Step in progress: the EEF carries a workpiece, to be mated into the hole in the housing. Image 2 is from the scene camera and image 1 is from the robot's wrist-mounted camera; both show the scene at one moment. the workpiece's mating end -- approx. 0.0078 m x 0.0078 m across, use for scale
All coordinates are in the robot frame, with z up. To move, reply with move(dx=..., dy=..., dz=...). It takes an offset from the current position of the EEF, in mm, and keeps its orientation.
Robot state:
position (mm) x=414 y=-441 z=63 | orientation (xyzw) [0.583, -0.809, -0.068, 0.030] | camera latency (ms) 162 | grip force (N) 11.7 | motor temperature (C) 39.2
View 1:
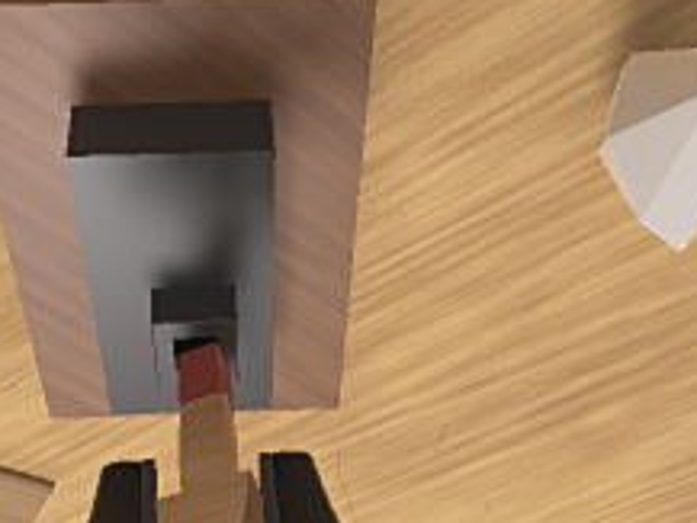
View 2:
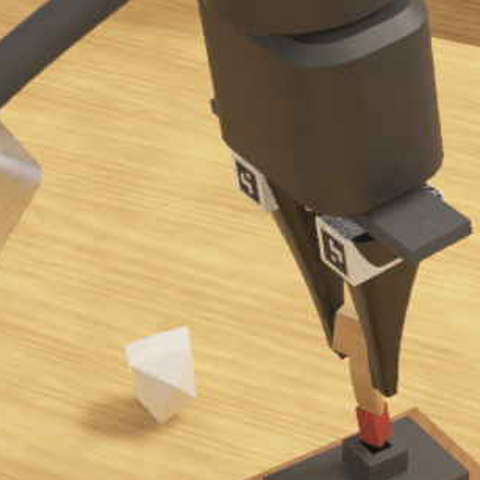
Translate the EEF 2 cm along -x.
move(dx=-20, dy=0, dz=0)

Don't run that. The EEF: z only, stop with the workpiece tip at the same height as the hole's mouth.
move(dx=0, dy=0, dz=-1)
